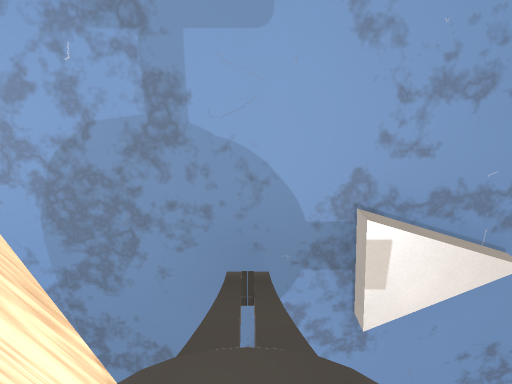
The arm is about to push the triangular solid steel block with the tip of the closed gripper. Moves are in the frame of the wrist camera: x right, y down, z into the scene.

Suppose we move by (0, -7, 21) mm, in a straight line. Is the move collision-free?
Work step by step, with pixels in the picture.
Path of the gripper's tip: (247, 274) to (248, 250)
Height above the table: 6 mm to -16 mm
After 7 mm, a finger hits the table at (252, 270).
Answer: No.

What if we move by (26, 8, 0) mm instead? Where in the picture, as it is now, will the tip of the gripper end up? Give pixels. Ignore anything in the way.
(306, 294)

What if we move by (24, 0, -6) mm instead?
(303, 278)
